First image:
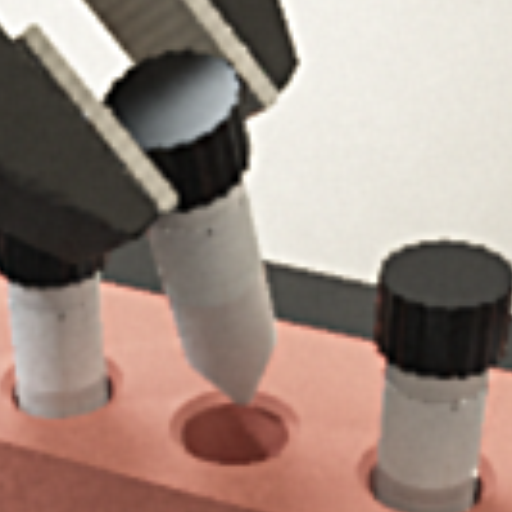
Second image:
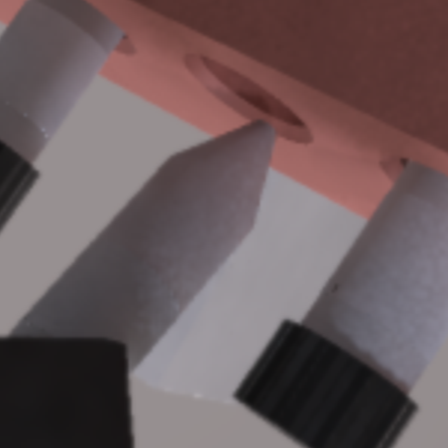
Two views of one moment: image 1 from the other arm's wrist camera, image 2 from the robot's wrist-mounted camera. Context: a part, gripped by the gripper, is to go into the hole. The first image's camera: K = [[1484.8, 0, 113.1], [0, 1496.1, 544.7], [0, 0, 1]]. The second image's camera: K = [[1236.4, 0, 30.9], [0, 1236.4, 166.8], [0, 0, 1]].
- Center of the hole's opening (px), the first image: (234, 425)
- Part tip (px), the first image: (243, 396)
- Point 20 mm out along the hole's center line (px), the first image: (235, 265)
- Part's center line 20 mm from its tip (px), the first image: (212, 273)
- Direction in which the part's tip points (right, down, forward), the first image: [0.23, 0.55, 0.81]
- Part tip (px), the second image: (265, 129)
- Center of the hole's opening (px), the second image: (247, 99)
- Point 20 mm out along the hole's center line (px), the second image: (127, 273)
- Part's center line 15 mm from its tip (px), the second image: (172, 236)
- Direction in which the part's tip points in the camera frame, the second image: [0.65, -0.67, 0.37]
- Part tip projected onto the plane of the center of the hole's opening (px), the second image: (268, 124)
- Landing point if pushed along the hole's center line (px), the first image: (243, 400)
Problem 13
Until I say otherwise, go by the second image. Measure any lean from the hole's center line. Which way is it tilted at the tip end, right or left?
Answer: right
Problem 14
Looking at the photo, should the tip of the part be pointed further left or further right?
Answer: It should be pointed further left.
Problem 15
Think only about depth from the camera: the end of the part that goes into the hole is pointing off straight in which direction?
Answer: Away from the camera
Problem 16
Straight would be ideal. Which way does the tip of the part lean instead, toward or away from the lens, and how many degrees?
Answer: Away from the lens, 17.8°
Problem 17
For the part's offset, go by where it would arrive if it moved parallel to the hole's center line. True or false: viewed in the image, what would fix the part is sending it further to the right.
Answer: False
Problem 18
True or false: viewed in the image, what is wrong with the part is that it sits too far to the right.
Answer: True
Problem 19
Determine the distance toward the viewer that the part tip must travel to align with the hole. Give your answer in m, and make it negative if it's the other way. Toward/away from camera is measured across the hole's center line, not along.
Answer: 0.0039
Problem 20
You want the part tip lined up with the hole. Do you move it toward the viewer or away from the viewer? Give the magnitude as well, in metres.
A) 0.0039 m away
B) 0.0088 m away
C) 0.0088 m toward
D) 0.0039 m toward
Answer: D
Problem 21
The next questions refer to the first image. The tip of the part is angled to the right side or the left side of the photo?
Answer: It is angled to the right side.
